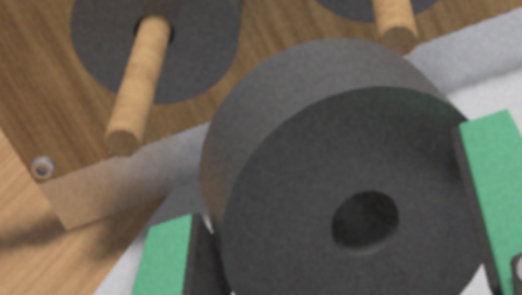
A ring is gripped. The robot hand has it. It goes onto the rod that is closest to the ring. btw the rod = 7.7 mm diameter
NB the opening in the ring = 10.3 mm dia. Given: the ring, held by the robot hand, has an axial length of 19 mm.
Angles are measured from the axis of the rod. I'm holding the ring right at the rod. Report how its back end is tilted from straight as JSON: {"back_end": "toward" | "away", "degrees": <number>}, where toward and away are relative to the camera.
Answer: {"back_end": "toward", "degrees": 7}

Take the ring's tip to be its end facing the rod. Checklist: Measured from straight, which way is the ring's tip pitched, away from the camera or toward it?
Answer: The tip is pitched 7° away from the camera.

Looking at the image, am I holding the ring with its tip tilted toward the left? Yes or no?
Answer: Yes

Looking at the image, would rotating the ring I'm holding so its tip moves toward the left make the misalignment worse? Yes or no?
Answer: Yes

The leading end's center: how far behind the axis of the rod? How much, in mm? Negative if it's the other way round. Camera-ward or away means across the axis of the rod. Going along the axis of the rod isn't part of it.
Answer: 3

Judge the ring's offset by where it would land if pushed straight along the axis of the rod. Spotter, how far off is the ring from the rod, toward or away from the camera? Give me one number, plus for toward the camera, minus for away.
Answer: -3 mm
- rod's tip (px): (398, 41)
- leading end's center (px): (326, 159)
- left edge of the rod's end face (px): (381, 43)
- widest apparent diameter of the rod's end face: 35 px
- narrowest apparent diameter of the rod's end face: 30 px
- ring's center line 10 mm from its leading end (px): (345, 190)
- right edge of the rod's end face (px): (416, 39)
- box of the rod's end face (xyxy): [381, 26, 416, 56]
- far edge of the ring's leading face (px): (345, 268)
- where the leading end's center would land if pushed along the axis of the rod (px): (321, 64)
